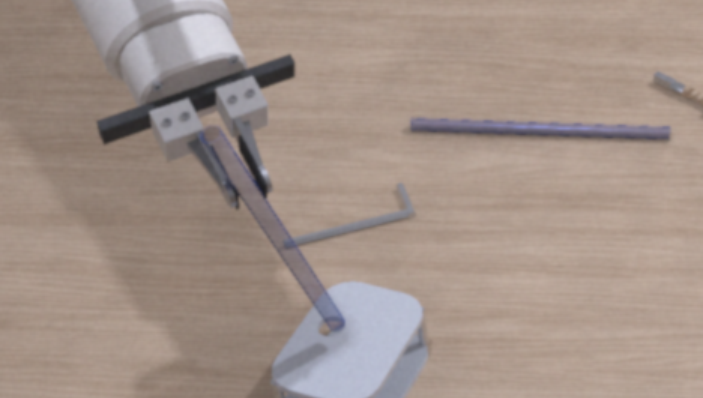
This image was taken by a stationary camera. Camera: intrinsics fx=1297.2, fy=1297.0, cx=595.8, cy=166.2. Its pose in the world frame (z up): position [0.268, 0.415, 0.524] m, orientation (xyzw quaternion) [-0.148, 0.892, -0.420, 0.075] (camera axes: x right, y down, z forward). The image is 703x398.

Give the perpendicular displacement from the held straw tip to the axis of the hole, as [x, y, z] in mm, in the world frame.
[9.3, -7.3, 0.0]
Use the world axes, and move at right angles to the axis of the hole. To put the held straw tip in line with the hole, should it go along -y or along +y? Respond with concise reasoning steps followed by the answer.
Move right ≈ -3.3 mm, along [-0.81, -0.59, 0.00]
Move to the far side ≈ 11.3 mm, along [0.59, -0.81, 0.00]
y: -3.3 × -0.59 + 11.3 × -0.81 = -7.2 mm
So: -y
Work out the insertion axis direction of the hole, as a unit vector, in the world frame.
[0.00, 0.00, -1.00]
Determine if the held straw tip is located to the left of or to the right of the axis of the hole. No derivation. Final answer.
right
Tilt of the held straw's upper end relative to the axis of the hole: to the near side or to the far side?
near side
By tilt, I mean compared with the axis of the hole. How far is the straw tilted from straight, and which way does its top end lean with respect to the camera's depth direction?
15 degrees, top end toward the camera
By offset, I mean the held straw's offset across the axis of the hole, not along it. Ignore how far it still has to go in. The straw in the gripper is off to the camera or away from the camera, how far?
To the camera, 11.3 mm.
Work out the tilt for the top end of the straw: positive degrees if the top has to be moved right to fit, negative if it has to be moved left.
+12°
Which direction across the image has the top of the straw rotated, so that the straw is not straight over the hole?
Left
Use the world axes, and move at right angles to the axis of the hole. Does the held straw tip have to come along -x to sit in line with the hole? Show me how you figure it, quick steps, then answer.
Move right ≈ -3.3 mm, along [-0.81, -0.59, 0.00]
Move to the far side ≈ 11.3 mm, along [0.59, -0.81, 0.00]
x: -3.3 × -0.81 + 11.3 × 0.59 = 9.3 mm
So: no
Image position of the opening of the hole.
(331, 326)
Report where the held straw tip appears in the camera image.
(337, 324)
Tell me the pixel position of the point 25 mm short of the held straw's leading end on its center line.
(322, 301)
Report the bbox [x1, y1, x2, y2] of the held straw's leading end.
[328, 316, 345, 331]
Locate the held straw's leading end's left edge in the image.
(328, 326)
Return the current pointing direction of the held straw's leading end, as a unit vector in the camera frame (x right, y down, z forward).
[0.13, 0.55, 0.83]
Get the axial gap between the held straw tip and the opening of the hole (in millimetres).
11.9
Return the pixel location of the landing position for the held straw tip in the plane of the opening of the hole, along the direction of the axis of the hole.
(340, 340)
